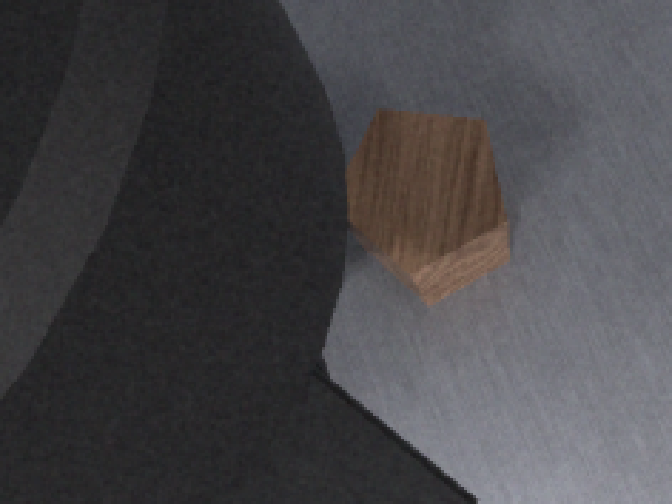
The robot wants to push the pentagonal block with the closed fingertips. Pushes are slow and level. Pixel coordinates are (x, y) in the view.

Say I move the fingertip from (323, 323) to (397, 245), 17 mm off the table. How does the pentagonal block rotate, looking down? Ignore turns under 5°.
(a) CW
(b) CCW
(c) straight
c
